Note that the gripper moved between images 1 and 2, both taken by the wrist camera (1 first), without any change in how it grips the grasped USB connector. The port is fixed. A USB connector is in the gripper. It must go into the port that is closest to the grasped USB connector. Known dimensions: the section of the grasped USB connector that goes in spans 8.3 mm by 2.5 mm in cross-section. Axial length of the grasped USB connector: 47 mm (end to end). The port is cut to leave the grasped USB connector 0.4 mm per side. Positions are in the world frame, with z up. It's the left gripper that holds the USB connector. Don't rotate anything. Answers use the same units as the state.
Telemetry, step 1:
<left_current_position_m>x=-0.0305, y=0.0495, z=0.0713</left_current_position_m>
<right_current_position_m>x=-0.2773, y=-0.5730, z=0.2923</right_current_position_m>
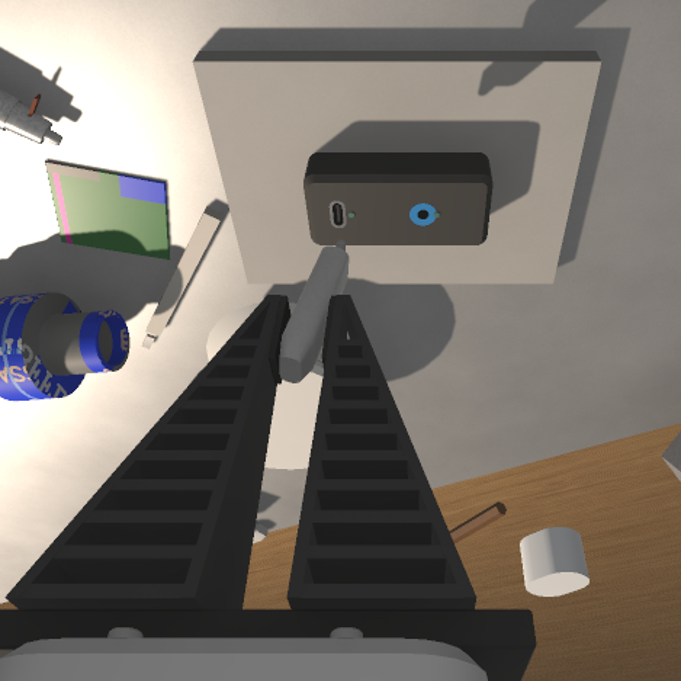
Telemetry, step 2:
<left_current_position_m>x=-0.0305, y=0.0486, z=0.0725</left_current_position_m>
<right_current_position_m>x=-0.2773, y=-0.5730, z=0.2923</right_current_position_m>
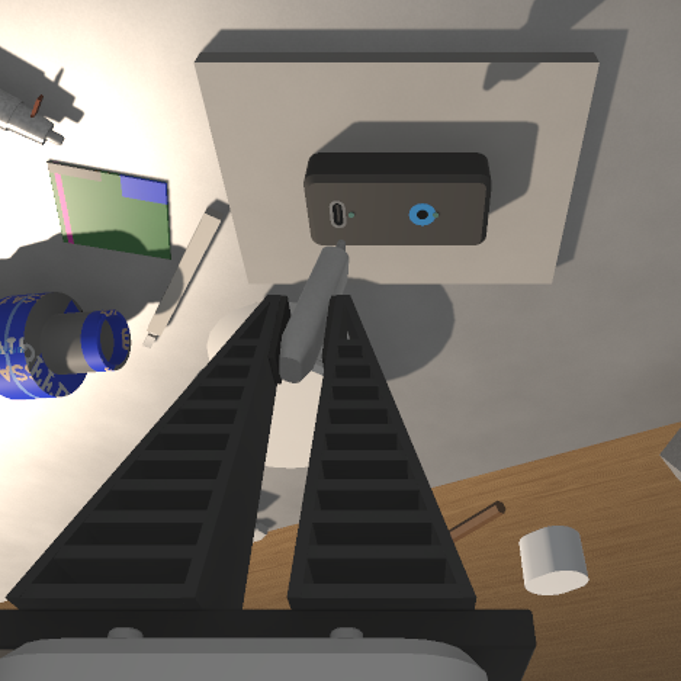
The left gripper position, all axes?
x=-0.0305, y=0.0486, z=0.0725
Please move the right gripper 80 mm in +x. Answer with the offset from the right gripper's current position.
x=0.0800, y=0.0000, z=0.0000
